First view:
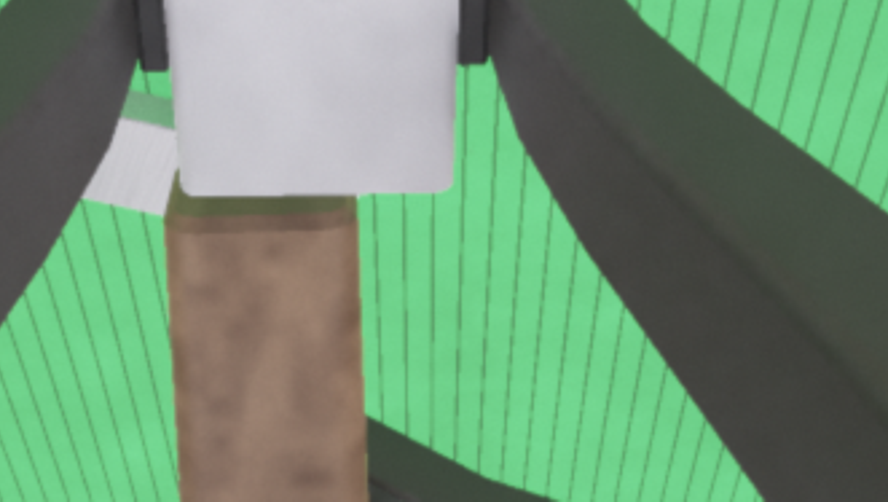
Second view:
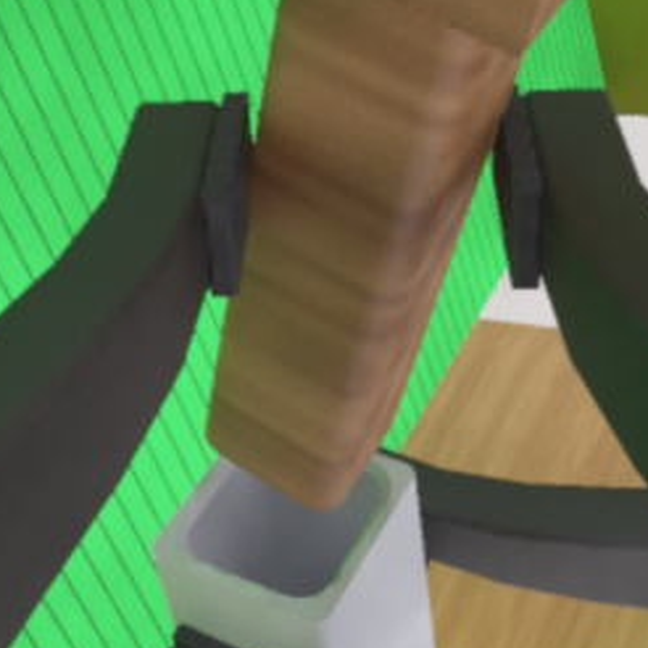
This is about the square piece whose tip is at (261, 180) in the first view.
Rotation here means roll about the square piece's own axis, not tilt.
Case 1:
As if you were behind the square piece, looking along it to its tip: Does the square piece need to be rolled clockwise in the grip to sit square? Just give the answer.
No
